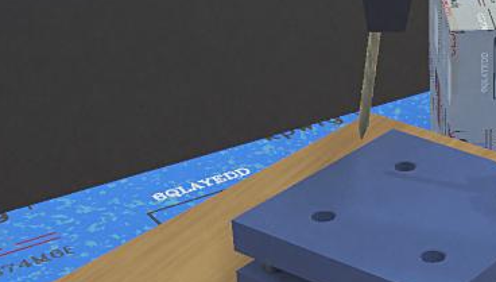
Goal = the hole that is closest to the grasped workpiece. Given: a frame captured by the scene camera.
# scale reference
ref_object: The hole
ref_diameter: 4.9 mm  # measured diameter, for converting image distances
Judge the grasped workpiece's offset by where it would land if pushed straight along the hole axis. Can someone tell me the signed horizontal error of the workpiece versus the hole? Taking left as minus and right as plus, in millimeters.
-9.4 mm

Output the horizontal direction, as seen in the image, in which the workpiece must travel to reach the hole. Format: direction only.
right

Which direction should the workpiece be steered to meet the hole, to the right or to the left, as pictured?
It should be steered to the right.

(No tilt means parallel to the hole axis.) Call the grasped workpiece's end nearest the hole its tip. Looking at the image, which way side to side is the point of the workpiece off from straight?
Left

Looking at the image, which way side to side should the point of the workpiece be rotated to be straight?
Right
